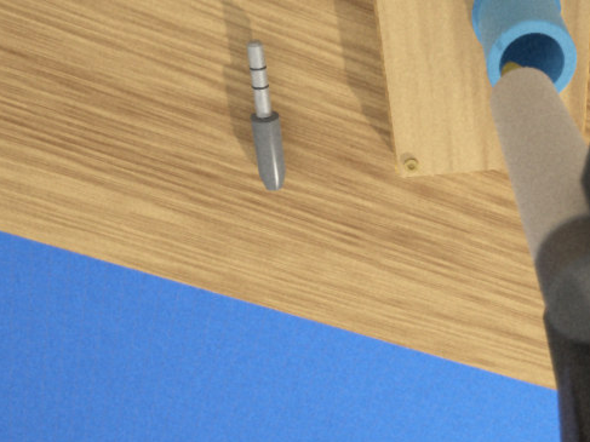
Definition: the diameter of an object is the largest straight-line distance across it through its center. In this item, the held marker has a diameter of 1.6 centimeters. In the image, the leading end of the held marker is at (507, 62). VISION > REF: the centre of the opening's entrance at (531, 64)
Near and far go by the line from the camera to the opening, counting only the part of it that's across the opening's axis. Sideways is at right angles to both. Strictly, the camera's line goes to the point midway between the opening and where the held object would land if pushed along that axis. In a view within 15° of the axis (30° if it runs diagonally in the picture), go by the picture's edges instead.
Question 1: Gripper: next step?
Tilt the held marker's back end 3° left and 5° to the far side, pivoting on its leading end. Move the held marker 0.0063 m right and 0.0038 m to the far side. Then push it straight in.
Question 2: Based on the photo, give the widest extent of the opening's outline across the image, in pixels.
68
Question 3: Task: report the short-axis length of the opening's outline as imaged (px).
60
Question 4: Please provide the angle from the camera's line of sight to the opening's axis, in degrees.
24
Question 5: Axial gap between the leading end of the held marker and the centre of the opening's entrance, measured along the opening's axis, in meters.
0.0019 m
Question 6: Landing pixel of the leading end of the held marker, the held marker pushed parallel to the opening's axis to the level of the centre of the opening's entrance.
(506, 60)
